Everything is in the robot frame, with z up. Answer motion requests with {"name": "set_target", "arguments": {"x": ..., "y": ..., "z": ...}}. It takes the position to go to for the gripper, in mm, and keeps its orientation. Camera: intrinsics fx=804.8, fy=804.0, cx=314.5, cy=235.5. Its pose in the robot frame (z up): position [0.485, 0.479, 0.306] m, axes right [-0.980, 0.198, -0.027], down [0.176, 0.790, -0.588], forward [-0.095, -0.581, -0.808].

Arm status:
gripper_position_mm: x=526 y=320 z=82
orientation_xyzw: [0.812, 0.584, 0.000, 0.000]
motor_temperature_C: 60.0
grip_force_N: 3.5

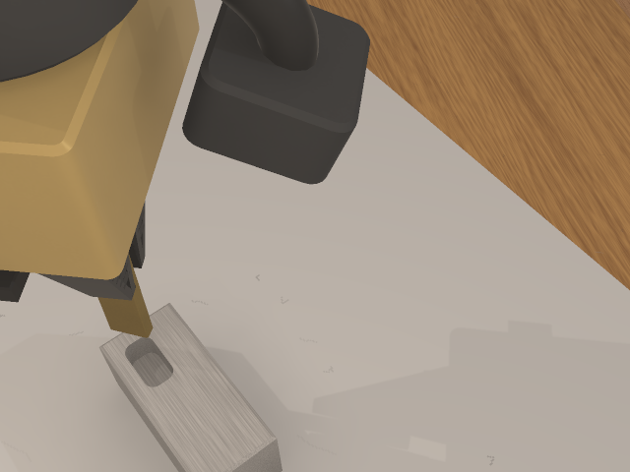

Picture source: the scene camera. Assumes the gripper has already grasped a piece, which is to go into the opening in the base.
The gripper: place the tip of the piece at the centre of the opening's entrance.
{"name": "set_target", "arguments": {"x": 523, "y": 326, "z": 67}}
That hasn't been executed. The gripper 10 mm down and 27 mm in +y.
{"name": "set_target", "arguments": {"x": 526, "y": 347, "z": 72}}
